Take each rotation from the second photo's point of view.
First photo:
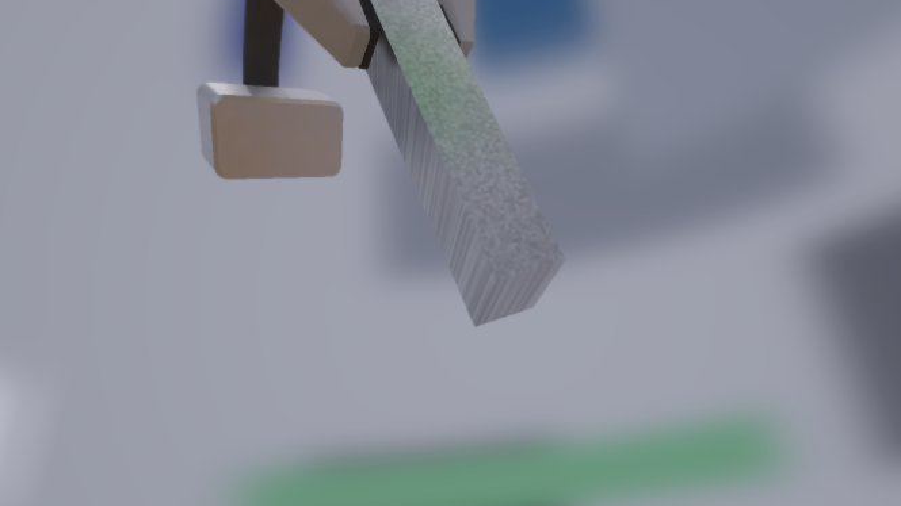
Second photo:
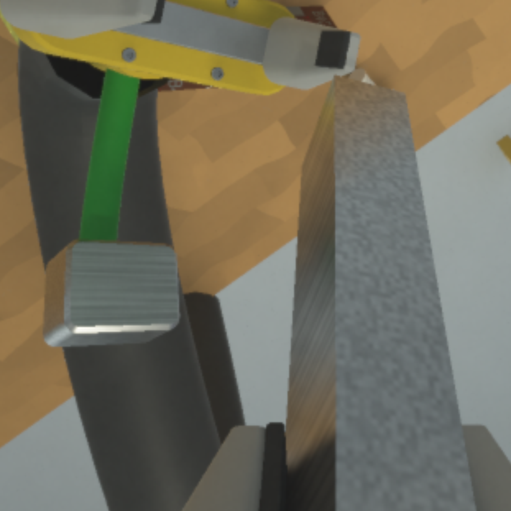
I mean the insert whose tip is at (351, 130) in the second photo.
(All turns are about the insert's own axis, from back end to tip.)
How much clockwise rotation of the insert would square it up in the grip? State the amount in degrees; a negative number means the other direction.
-16.4
